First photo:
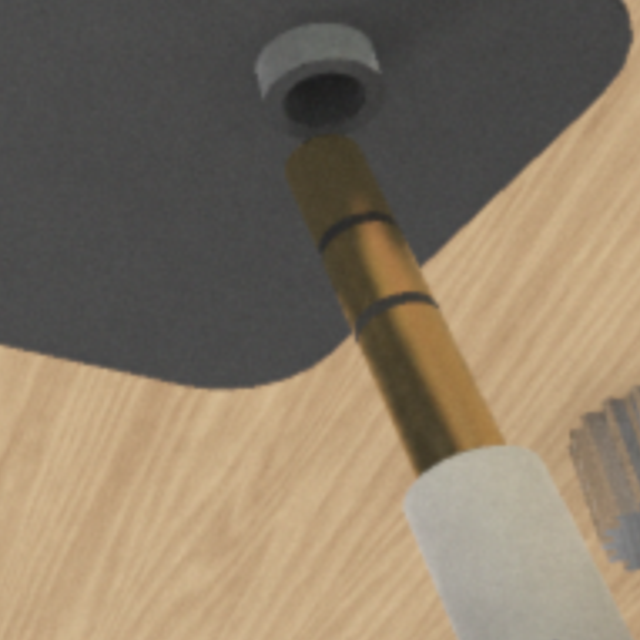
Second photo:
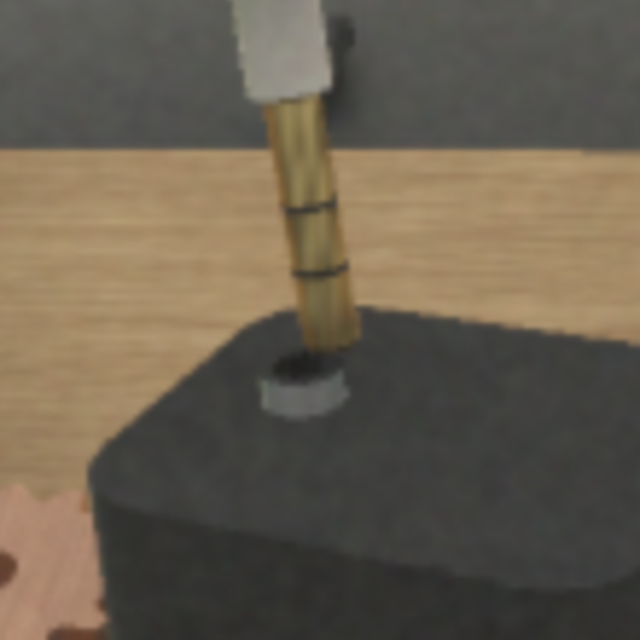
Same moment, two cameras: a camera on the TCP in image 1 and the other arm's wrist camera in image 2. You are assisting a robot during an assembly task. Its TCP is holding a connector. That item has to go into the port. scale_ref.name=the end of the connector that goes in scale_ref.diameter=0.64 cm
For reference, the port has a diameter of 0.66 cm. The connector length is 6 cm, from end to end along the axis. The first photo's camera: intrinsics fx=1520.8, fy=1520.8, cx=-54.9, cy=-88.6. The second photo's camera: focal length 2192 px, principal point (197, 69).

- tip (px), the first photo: (318, 154)
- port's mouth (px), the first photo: (324, 100)
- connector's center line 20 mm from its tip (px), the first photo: (414, 361)
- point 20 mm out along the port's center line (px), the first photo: (380, 317)
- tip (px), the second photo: (333, 347)
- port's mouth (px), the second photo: (300, 366)
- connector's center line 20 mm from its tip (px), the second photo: (304, 177)
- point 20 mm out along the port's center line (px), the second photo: (283, 203)
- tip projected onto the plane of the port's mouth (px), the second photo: (335, 366)
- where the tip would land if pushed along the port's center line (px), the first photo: (313, 132)
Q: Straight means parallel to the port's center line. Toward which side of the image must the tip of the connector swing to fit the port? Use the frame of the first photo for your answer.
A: Right
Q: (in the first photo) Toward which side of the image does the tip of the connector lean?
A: Left
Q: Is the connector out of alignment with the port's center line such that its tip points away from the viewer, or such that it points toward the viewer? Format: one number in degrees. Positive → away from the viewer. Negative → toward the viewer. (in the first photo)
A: 2
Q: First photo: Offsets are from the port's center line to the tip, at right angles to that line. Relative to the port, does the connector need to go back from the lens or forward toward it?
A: Forward toward the lens, 3.7 mm.
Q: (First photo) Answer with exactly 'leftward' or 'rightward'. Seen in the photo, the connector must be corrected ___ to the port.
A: rightward
